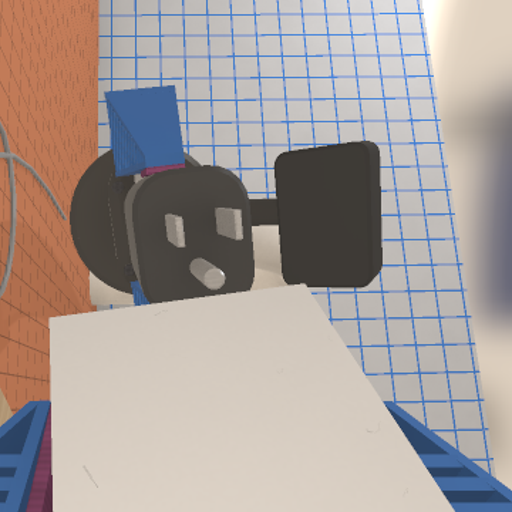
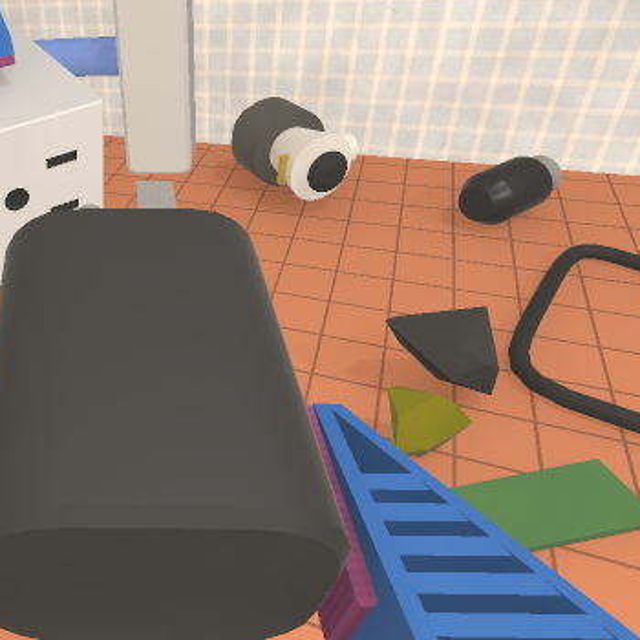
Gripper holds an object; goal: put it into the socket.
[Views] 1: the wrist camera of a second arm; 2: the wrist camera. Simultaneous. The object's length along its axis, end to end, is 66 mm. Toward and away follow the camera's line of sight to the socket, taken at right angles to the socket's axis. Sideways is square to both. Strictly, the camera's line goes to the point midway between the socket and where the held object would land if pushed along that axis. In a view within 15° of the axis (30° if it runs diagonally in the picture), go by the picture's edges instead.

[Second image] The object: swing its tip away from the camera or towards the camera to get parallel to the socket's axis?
towards

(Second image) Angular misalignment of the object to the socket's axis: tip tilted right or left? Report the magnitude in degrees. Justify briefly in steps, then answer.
Tip at (122, 213)
50 mm back along its center line: (139, 455)
If it were straight, that would be at (322, 420)
The difference has a component of 155.4 px left
At about 8.03 px/mm, that's 155.4 / 8.03 = 19.4 mm
Its rear end leans asin(19.4 / 50) = 23° that way, so its tip points right
So: 23° right

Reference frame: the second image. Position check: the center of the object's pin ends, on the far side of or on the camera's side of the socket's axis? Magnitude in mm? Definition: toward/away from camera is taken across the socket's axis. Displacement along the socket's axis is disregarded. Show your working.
The second image: tip at (122, 213), socket at (42, 191)
The first image: tip at (212, 252), socket at (199, 360)
Let g be the gap along the axis, d the offset away from the second image's camera, and s the offset to the right in the second image
s ≈ 8.8 mm
In the second image it looks 12.3 mm out along the axis: 0.66 g + 0.75 d - 0.04 s = 12.3
In the first image it looks 9.9 mm across the axis (right is positive): -0.7 d + 0.71 s = 9.9
Solving: g = 25.1 mm, d = -5.2 mm
So: 5.2 mm to the camera's side

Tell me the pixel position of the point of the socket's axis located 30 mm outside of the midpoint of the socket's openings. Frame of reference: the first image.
(167, 262)

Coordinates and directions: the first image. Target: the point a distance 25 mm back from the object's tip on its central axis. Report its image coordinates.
(191, 241)

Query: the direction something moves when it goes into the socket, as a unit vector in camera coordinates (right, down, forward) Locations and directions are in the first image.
[0.20, 0.64, -0.74]

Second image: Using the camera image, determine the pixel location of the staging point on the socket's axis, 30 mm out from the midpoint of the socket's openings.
(112, 274)

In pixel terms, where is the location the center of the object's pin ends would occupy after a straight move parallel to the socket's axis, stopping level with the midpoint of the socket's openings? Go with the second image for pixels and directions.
(60, 148)

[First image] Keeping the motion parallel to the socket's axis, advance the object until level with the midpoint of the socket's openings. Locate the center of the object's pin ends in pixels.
(249, 333)
